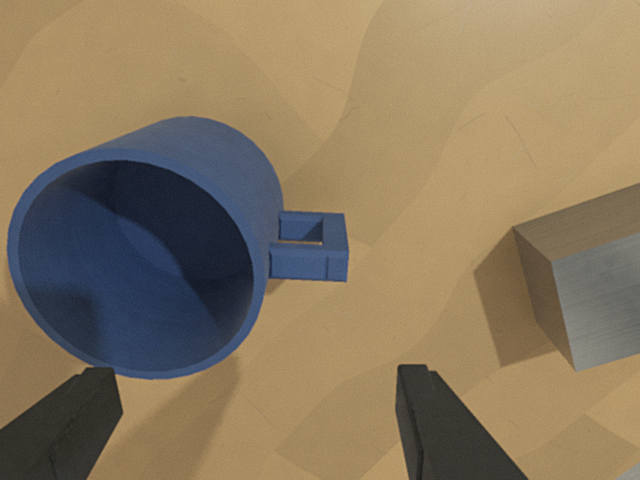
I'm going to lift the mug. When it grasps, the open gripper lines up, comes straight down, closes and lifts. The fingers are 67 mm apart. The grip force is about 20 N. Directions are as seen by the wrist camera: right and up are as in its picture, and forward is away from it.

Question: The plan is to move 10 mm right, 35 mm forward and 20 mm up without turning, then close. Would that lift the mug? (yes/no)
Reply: no

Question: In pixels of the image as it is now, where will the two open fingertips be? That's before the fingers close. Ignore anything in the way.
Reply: (199, 293) and (408, 290)

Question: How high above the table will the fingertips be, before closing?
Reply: 78 mm

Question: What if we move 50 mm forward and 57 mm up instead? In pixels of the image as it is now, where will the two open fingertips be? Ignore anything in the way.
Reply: (181, 182) and (372, 180)

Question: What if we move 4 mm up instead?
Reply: (119, 372) and (395, 370)

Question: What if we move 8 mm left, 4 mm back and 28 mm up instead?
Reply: (79, 276) and (364, 273)
